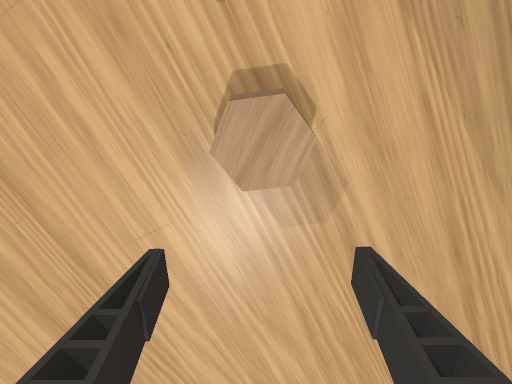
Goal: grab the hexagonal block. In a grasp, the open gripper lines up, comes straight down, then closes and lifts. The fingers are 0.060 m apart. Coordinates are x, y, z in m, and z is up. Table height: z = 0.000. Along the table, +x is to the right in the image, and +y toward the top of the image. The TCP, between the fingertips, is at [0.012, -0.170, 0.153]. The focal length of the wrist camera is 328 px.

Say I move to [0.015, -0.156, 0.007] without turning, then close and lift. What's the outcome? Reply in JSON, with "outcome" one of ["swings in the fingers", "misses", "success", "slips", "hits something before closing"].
{"outcome": "hits something before closing"}
